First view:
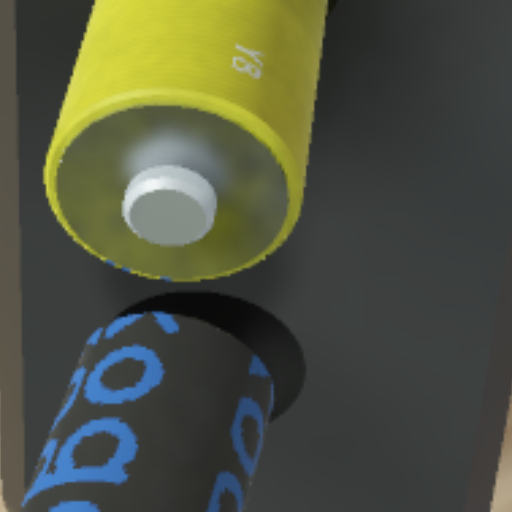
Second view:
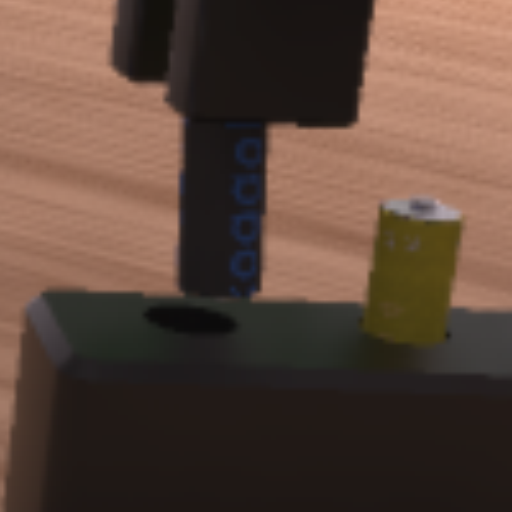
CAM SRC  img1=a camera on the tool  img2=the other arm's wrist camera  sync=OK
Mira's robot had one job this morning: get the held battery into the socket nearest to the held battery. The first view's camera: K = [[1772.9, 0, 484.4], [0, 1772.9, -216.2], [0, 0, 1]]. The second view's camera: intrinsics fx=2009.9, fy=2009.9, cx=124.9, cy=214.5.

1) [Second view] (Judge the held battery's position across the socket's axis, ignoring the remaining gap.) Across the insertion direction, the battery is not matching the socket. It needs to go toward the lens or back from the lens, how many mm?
Toward the lens, 1.7 mm.
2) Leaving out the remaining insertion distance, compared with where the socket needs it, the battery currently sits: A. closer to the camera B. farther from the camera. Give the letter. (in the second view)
B
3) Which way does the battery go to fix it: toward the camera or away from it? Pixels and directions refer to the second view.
Toward the camera, 1.7 mm.
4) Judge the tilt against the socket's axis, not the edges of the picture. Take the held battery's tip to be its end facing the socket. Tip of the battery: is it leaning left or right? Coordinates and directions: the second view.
Right.
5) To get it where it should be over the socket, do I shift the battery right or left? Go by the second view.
left
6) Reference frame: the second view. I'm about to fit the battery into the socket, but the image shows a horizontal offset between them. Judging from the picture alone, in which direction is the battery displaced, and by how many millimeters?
Right, 2.9 mm.
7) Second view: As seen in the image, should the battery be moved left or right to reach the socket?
Left
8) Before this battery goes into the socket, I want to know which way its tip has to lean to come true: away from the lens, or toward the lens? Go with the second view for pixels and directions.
Away from the lens
